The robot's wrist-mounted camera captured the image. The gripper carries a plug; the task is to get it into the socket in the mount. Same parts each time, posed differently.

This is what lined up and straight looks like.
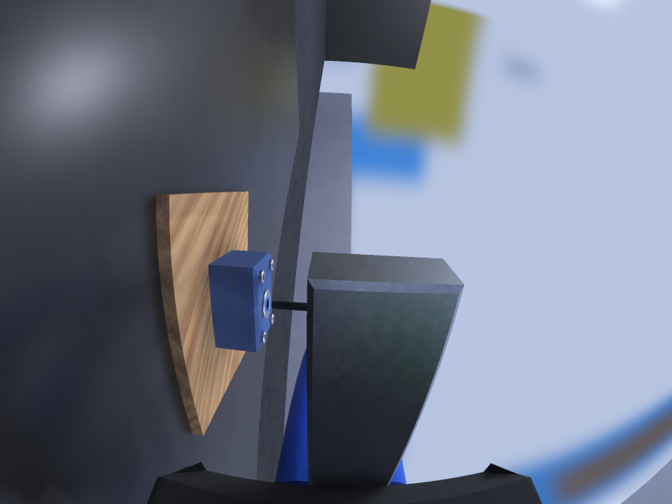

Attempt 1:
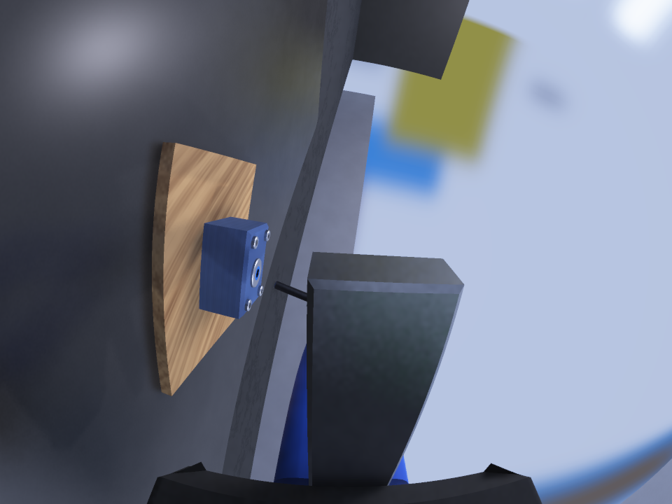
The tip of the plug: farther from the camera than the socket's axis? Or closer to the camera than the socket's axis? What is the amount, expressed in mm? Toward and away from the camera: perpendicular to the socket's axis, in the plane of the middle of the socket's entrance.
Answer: Farther, 2.2 mm
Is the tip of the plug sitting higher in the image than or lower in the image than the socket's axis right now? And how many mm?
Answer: Lower, 3.5 mm
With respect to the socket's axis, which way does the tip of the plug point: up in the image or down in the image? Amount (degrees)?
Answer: Up, 11.0°
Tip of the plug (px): [275, 284]
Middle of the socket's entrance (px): [257, 273]
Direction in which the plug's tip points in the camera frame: [-0.93, -0.37, 0.02]

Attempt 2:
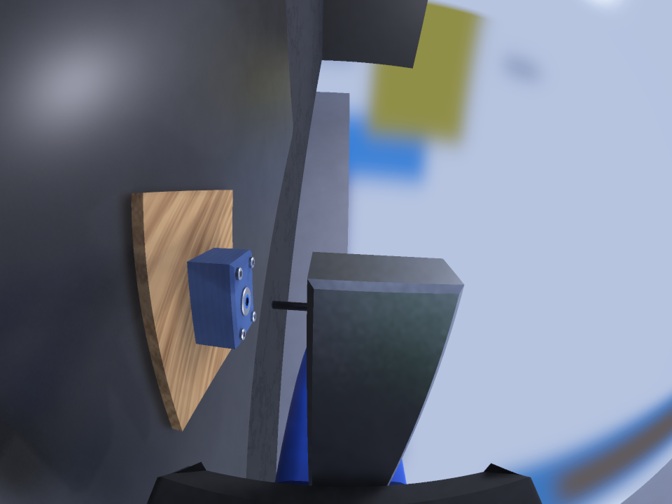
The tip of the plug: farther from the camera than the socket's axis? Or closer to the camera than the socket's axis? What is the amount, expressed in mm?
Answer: Farther, 1.3 mm
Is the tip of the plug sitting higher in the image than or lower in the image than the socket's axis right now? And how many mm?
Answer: Lower, 0.6 mm
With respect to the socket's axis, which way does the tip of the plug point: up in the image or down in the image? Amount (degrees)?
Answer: Up, 0.1°
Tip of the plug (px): [271, 304]
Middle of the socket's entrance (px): [247, 301]
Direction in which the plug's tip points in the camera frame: [-1.00, -0.05, -0.02]

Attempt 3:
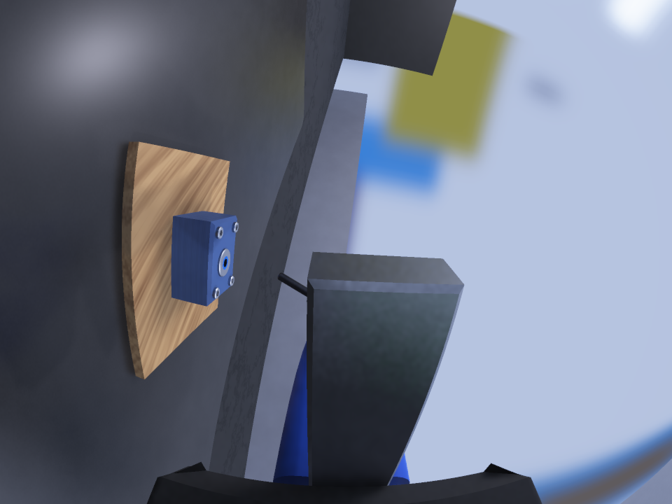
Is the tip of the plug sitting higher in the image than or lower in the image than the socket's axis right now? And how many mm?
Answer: Lower, 1.3 mm
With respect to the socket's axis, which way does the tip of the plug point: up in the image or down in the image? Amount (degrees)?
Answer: Up, 21.1°
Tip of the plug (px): [278, 275]
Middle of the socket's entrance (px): [225, 262]
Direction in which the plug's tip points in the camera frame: [-0.86, -0.50, 0.06]

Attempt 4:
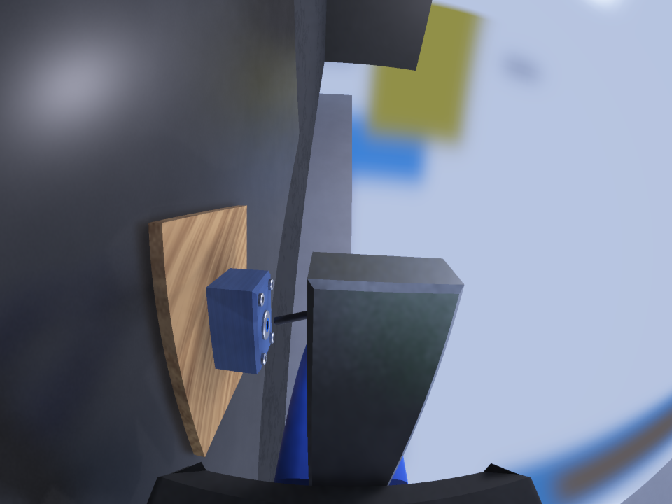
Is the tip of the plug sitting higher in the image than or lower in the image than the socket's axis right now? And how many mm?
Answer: Higher, 2.1 mm
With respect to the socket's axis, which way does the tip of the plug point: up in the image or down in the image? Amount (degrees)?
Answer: Down, 15.4°
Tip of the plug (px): [274, 321]
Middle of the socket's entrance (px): [267, 325]
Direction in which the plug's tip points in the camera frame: [-0.97, 0.21, -0.07]

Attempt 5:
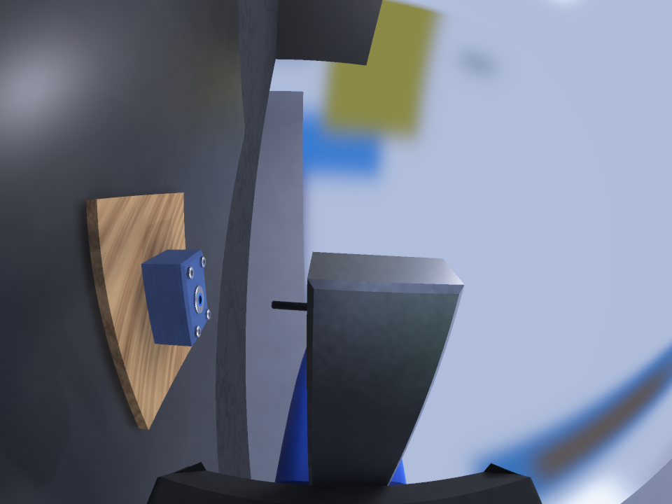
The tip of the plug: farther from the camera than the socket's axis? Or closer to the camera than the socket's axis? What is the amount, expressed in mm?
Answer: Closer, 2.8 mm
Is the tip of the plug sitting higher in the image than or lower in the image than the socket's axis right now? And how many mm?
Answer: Lower, 1.9 mm
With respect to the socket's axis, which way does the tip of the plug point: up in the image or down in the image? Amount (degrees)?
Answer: Up, 4.3°
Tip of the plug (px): [271, 304]
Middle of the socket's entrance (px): [200, 299]
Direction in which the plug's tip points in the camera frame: [-1.00, -0.05, -0.02]

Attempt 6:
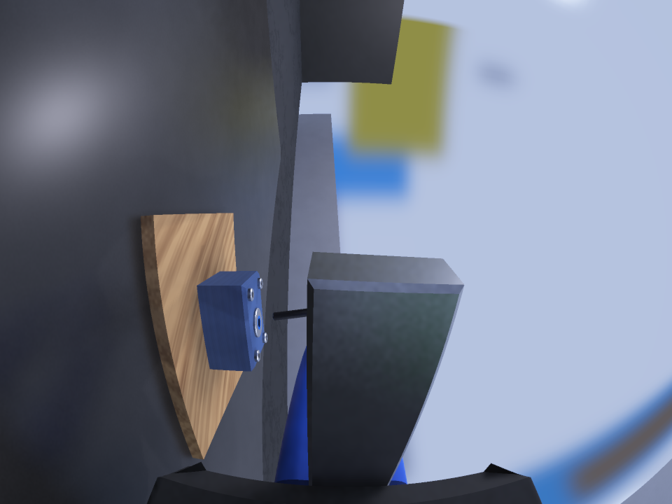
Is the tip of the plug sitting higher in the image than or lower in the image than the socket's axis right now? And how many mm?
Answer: Higher, 2.9 mm
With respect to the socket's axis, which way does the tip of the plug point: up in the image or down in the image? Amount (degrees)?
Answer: Down, 6.2°
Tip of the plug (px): [273, 316]
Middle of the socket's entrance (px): [259, 322]
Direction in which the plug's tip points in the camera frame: [-0.99, 0.13, -0.09]

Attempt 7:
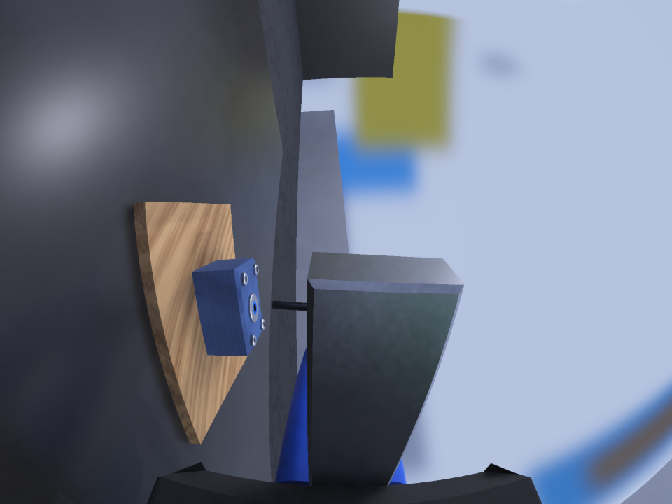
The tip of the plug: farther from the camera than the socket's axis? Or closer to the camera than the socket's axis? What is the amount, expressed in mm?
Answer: Farther, 0.4 mm
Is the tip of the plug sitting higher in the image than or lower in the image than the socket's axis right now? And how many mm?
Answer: Higher, 1.3 mm
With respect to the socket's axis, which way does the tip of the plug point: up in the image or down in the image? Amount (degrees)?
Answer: Up, 6.5°
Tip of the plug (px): [271, 304]
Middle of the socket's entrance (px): [254, 307]
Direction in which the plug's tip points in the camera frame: [-1.00, -0.05, -0.02]
